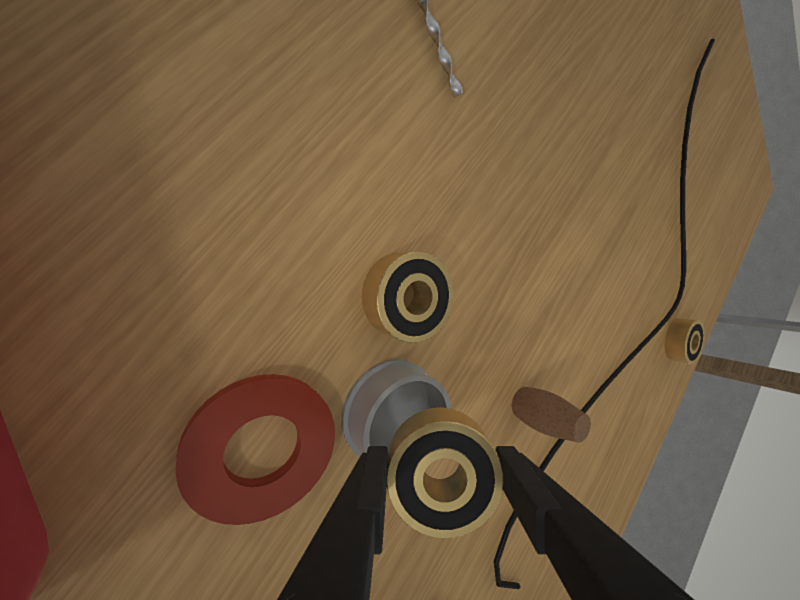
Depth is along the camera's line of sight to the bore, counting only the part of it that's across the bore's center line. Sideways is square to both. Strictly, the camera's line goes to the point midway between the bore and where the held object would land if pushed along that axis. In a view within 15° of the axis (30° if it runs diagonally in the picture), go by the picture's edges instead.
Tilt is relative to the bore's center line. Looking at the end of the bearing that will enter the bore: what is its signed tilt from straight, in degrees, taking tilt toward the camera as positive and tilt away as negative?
-28°
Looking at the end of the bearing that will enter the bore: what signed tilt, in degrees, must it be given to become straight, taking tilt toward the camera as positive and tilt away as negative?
28°
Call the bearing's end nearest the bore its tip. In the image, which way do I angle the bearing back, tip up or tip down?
Tip down
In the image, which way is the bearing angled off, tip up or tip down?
Tip up
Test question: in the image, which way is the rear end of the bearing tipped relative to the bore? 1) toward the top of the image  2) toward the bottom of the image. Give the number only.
2
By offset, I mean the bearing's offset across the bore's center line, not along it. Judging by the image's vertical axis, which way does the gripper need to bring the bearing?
Up
